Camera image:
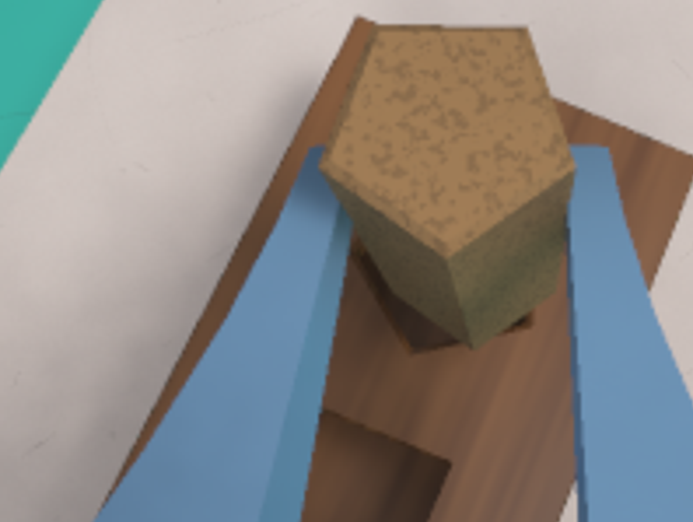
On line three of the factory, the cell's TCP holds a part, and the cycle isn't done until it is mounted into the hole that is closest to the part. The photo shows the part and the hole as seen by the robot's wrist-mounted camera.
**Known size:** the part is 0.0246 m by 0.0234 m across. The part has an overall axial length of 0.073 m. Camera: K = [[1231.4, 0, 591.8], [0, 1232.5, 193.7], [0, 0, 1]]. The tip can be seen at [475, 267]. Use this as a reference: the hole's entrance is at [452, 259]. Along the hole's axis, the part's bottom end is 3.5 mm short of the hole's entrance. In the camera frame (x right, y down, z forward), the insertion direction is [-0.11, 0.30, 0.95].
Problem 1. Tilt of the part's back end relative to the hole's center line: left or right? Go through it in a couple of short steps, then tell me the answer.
Tip at [475, 267]
50 mm back along its center line: [459, 184]
If it were straight, that would be at [484, 161]
The difference has a component of 24.8 px left
At about 8.84 px/mm, that's 24.8 / 8.84 = 2.8 mm
Its back end leans asin(2.8 / 50) = 3° that way, so its tip points right
Answer: Left

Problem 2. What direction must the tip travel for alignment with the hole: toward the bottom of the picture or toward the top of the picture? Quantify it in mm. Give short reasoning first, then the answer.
Tip at [475, 267], hole at [452, 259]
Gap along the axis ≈ 3.5 mm
Pushed straight in, it lands at [474, 273]
Its miss has a component of 13.1 px toward the bottom of the picture
Scale that way ≈ 6.26 px/mm
Offset = 13.1 / 6.26 = 2.1 mm
Answer: Up, 2.1 mm

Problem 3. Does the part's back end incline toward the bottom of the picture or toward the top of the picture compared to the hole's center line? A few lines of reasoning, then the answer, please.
Tip at [475, 267]
50 mm back along its center line: [459, 184]
If it were straight, that would be at [484, 161]
The difference has a component of 22.9 px toward the bottom of the picture
At about 8.36 px/mm, that's 22.9 / 8.36 = 2.7 mm
Its back end leans asin(2.7 / 50) = 3° that way, so its tip points toward the top of the picture
Answer: Down

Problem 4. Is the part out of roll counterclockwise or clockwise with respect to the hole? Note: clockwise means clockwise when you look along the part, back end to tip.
Counterclockwise
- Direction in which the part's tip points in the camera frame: [-0.06, 0.25, 0.97]
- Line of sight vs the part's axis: 11 deg
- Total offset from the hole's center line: 4.1 mm
